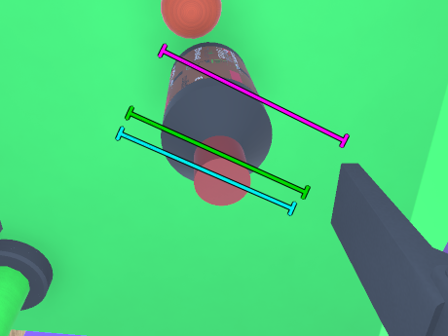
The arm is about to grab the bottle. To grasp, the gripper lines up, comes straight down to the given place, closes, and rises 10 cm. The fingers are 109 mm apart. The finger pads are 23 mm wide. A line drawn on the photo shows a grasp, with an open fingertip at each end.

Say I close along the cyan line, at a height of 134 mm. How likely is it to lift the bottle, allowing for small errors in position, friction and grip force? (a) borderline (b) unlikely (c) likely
c
